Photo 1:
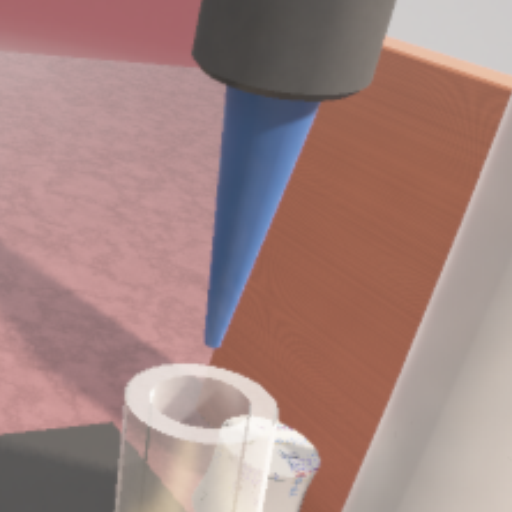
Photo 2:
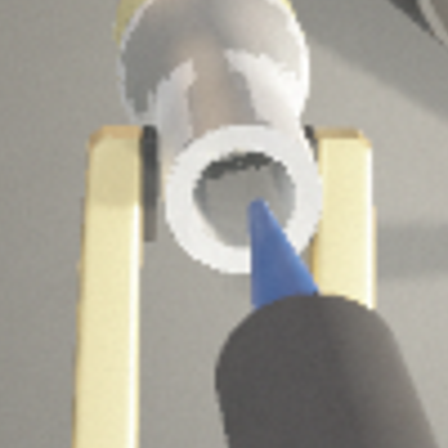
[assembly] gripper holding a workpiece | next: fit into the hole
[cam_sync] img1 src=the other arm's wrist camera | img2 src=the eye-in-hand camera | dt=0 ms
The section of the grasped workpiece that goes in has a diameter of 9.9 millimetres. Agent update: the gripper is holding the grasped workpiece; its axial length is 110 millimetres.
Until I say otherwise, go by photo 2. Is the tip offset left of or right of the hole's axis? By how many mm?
right, 1.3 mm

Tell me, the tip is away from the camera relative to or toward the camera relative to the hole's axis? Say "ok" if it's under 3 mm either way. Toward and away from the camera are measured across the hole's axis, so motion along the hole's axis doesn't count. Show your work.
Photo 2: tip at (257, 206), hole at (243, 199)
Photo 1: tip at (211, 343), hole at (200, 400)
Let g be the gap along the axis, d the offset away from photo 2's camera, and s the offset to the right in photo 2
s ≈ 1.3 mm
In photo 2 it looks 1.1 mm out along the axis: 0.34 g + 0.94 d - 0.01 s = 1.1
In photo 1 it looks 7.0 mm out along the axis: 0.86 g - 0.44 d + 0.26 s = 7.0
Solving: g = 7.0 mm, d = -1.4 mm
Answer: ok

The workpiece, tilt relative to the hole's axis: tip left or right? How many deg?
left, 1°

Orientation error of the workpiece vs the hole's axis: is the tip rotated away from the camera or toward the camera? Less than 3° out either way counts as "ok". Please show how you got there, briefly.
Tip at (257, 206)
30 mm back along its center line: (300, 348)
If it were straight, that would be at (285, 312)
The difference has a component of 40.5 px away from the camera
At about 9.58 px/mm, that's 40.5 / 9.58 = 4.2 mm
Its tail end leans asin(4.2 / 30) = 8° that way, so its tip points toward the camera
Answer: toward

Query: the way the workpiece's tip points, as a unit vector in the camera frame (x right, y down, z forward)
[-0.03, -0.44, 0.90]

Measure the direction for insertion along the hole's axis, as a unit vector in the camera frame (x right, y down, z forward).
[0.03, -0.32, 0.95]

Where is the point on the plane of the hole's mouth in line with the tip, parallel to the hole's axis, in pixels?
(252, 186)

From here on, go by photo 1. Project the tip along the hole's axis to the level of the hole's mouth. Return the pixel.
(205, 393)
